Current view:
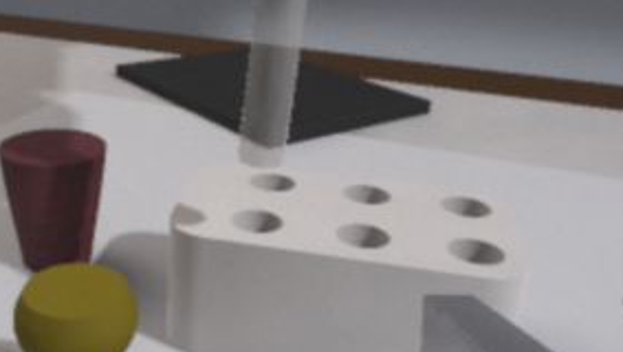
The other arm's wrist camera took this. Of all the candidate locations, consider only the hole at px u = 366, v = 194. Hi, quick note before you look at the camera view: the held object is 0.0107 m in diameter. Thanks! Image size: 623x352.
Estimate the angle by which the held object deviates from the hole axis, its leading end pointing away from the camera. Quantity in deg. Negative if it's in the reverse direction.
-4

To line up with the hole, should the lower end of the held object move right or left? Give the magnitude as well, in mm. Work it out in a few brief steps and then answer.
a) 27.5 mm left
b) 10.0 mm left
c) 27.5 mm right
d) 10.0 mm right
Leading end at [260, 161], hole at [366, 194]
Gap along the axis ≈ 20.5 mm
Pushed straight in, it lands at [254, 239]
Its miss has a component of 106.0 px left
Scale that way ≈ 3.85 px/mm
Offset = 106.0 / 3.85 = 27.5 mm
Final answer: c

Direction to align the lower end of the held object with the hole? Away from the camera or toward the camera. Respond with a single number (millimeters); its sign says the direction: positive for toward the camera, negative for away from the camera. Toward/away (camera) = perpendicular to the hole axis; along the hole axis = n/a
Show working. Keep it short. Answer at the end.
Leading end at [260, 161], hole at [366, 194]
Gap along the axis ≈ 20.5 mm
Pushed straight in, it lands at [254, 239]
Its miss has a component of 57.4 px toward the camera
Scale that way ≈ 1.6 px/mm
Offset = 57.4 / 1.6 = 35.9 mm
Final answer: -35.9
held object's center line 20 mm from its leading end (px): [271, 78]
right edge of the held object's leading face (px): [280, 165]
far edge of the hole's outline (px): [366, 185]
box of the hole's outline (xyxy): [342, 184, 390, 204]
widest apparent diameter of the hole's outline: 49 px
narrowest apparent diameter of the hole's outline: 18 px
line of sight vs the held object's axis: 73 deg
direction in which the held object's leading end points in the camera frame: [-0.10, 0.94, 0.31]
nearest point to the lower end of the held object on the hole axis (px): [375, 125]
